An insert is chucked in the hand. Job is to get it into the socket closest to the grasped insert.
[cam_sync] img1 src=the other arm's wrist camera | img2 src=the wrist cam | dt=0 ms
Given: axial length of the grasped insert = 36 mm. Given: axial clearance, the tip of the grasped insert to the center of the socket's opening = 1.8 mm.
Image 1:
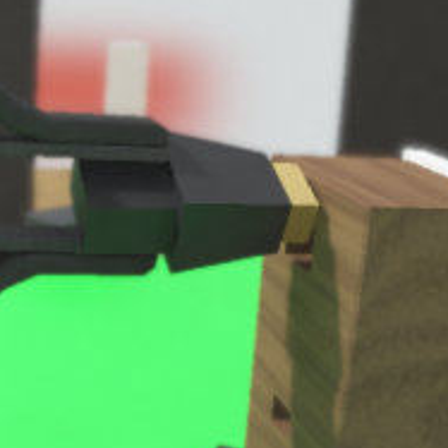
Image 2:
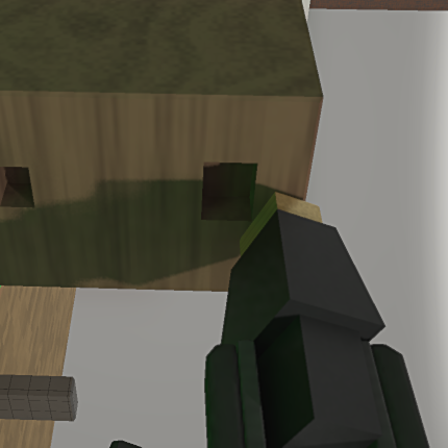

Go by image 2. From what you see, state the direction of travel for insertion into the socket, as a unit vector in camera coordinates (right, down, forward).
[0.03, -0.64, 0.77]
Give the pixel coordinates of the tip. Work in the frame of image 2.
(278, 221)
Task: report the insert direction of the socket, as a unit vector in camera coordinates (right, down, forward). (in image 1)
[0.96, -0.03, 0.27]
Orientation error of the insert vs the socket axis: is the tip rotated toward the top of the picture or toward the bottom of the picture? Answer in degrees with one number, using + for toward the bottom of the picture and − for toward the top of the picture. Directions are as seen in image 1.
1
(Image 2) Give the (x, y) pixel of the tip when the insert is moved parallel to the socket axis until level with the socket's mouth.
(277, 213)
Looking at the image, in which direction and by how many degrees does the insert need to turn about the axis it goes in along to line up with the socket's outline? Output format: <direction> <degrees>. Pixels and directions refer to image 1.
counterclockwise 23
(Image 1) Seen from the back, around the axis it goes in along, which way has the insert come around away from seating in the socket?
Clockwise
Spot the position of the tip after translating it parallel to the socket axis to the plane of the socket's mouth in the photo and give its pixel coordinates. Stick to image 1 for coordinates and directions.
(313, 202)
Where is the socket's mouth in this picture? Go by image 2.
(228, 192)
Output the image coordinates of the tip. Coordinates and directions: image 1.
(302, 202)
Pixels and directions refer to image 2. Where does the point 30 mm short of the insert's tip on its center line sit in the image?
(303, 408)
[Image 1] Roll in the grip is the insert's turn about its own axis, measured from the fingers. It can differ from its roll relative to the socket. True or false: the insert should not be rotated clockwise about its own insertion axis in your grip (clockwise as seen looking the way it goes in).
True
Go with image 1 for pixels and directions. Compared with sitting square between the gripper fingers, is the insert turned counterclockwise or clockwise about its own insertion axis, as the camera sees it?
Clockwise
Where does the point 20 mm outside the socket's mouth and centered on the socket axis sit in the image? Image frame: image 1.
(183, 241)
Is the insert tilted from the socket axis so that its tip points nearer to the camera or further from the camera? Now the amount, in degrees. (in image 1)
further, 1°
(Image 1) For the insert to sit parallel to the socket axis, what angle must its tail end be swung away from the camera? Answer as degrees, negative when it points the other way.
1
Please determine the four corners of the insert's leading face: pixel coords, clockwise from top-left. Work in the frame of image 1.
(297, 165), (319, 205), (307, 240), (287, 200)
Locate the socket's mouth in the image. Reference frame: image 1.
(299, 241)
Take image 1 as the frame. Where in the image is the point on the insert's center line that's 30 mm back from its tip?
(118, 198)
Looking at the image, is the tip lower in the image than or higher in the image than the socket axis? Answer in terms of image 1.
higher
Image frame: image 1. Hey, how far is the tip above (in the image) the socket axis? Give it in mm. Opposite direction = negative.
6.4
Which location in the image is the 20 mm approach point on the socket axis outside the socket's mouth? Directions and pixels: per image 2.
(233, 301)
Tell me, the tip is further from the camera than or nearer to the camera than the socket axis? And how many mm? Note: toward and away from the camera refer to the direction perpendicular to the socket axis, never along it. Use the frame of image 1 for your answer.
nearer, 5.9 mm
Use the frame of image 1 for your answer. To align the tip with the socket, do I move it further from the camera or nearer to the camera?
further
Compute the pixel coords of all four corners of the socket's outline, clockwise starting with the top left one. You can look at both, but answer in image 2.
(203, 161), (257, 163), (251, 221), (200, 219)
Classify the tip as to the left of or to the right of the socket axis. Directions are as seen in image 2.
right
